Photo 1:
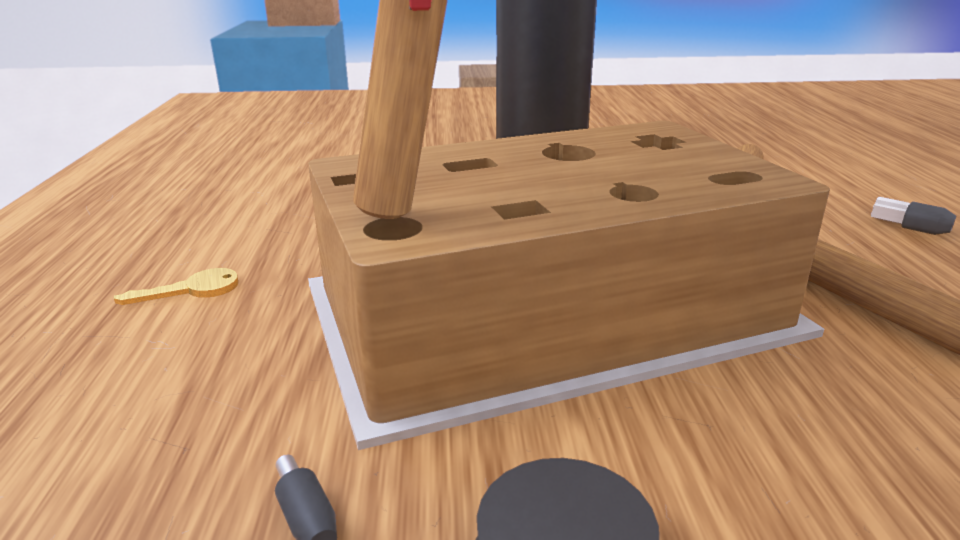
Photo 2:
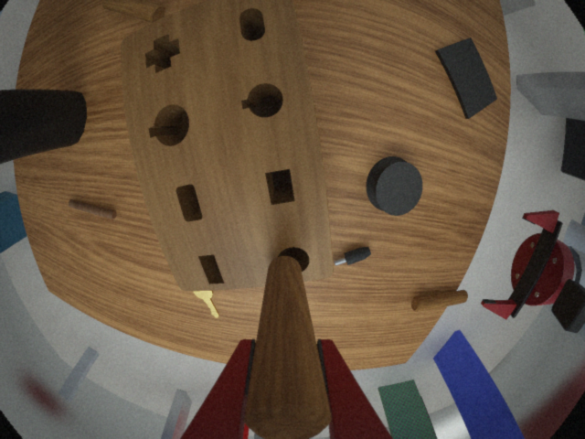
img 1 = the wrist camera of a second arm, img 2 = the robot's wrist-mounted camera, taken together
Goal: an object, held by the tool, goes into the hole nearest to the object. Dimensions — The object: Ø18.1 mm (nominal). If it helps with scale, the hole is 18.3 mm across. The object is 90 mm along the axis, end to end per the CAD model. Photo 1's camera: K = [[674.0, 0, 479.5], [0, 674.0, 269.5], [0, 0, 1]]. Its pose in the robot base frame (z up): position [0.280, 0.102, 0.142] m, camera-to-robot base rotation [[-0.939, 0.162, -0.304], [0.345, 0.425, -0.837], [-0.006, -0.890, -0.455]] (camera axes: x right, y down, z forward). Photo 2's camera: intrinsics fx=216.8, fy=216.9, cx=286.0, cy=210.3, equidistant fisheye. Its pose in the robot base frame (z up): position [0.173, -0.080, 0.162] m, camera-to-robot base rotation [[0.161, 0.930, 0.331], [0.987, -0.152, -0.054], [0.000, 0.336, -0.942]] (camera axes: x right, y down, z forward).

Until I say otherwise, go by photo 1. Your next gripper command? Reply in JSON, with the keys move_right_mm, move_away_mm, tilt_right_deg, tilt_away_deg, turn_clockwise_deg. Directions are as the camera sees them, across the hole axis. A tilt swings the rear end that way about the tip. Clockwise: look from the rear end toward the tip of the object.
{"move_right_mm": 3.1, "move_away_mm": -4.8, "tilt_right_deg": -12, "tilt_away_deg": 0, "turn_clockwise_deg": 0}
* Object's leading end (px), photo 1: [381, 209]
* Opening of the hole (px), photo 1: [392, 228]
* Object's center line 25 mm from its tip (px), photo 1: [393, 131]
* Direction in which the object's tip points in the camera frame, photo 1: [-0.20, 0.88, 0.42]
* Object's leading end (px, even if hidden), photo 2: [284, 270]
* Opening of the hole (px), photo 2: [293, 261]
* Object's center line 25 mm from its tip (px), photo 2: [284, 291]
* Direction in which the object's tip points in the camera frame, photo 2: [-0.02, -0.13, 0.99]
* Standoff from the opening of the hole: 4.5 mm
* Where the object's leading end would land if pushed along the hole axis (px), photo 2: [284, 265]
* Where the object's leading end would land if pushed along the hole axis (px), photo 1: [382, 222]
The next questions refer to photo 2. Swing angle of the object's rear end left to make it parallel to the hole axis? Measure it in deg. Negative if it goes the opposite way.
1
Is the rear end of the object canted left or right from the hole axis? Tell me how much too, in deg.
1 deg right
